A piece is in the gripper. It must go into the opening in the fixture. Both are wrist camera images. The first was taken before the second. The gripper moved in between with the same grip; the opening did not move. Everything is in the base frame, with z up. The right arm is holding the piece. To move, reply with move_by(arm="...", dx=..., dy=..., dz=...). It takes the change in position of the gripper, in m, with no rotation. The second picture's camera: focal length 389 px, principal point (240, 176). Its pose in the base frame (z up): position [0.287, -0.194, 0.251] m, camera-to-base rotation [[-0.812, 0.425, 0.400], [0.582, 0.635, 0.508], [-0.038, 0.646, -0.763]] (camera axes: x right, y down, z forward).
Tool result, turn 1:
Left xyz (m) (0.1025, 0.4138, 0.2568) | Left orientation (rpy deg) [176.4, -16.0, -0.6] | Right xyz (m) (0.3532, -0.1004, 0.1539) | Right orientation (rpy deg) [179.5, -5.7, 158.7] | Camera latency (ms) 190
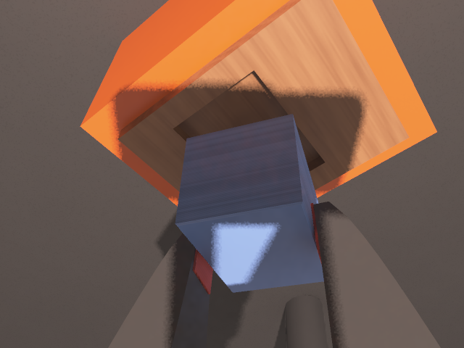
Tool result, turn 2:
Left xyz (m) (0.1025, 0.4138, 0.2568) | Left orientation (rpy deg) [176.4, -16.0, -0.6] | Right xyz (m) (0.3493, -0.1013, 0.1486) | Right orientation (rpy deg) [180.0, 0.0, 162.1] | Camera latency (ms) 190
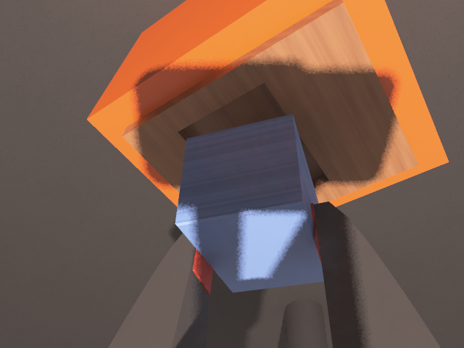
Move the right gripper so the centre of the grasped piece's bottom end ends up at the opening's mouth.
move_by(arm="right", dx=-0.0002, dy=-0.0019, dz=-0.0082)
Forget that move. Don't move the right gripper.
move_by(arm="right", dx=0.0000, dy=0.0000, dz=0.0000)
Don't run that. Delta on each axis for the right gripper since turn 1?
(-0.0039, -0.0009, -0.0053)
